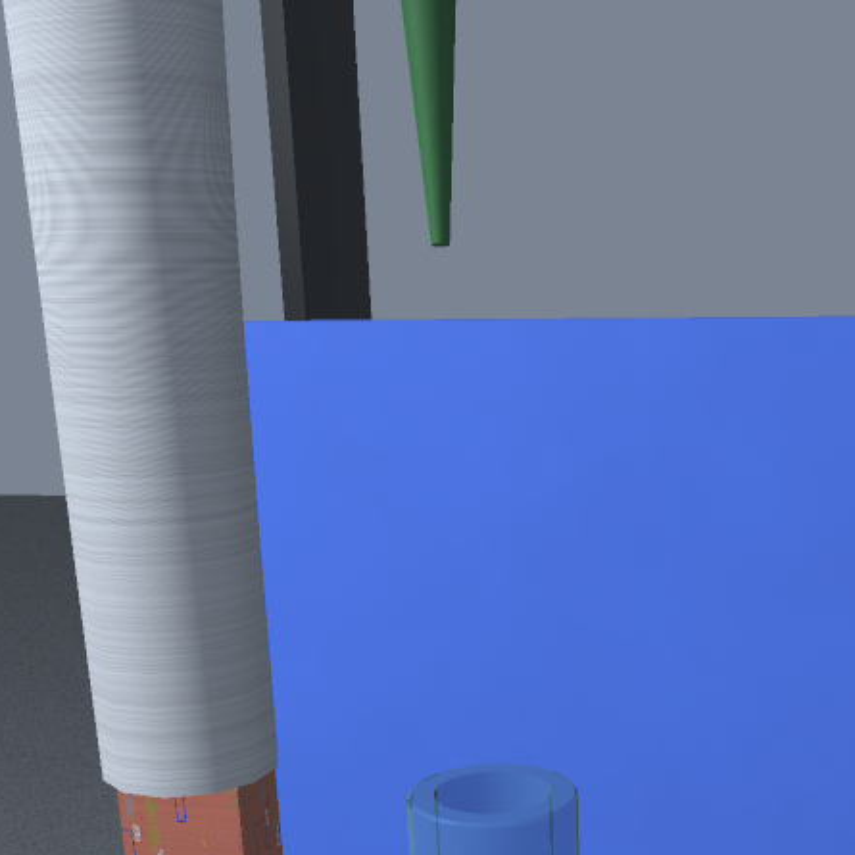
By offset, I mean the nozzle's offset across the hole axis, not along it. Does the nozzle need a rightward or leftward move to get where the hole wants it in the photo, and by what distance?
Rightward, 3.3 mm

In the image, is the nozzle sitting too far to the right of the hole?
No

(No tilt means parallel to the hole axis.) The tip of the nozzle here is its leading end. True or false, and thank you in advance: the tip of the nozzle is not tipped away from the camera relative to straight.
True

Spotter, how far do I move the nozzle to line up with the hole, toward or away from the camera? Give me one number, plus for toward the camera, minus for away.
-1.6 mm

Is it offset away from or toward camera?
Toward

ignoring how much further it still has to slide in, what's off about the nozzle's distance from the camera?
it's too close
